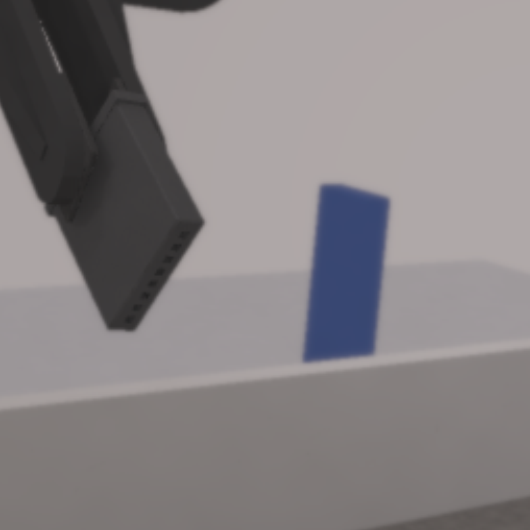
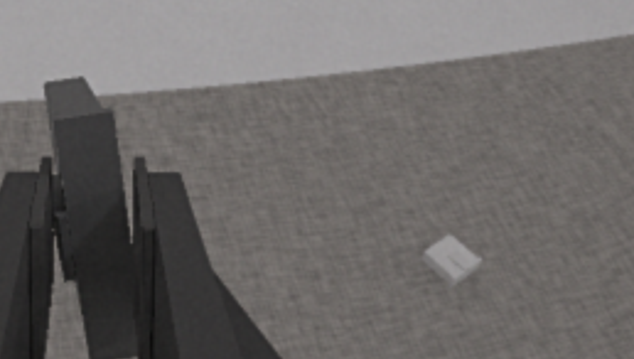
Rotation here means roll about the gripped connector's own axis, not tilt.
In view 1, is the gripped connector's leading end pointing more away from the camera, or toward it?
toward
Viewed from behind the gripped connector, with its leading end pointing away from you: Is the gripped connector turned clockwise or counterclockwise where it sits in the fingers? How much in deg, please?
counterclockwise, 8.1 degrees
